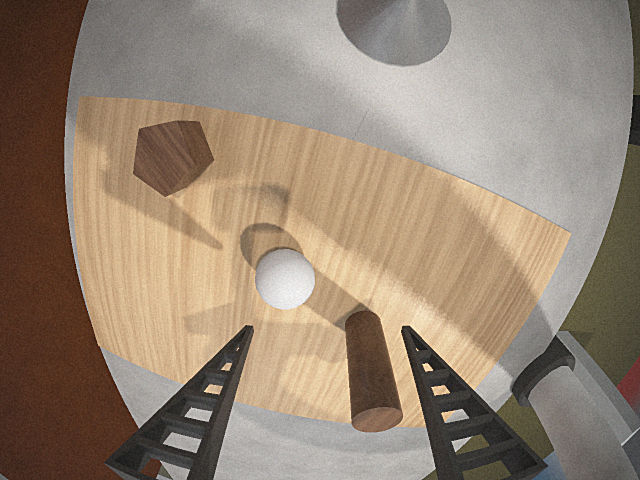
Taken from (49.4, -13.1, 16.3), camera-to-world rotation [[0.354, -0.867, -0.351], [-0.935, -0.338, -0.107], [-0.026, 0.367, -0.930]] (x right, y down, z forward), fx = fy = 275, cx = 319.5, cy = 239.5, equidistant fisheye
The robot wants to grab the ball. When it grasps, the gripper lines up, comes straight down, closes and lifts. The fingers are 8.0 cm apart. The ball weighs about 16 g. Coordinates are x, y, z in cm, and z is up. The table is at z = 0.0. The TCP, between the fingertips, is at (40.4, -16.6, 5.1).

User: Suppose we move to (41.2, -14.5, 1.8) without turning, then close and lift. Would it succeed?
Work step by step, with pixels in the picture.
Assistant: Open fingertips: (236, 275) and (366, 276)
Their height above the table: 1.8 cm
Way in: clear.
The fingers overlap it by 1.8 cm from their tips.
Width at the pads: 3.6 cm
Once gripped, the pads press on it head-on.
Weight: about 16 g
Center of mass: (285, 279), 0.2 cm horizontally from the middle of where it's gripped
The pads can hold that.
Answer: Yes
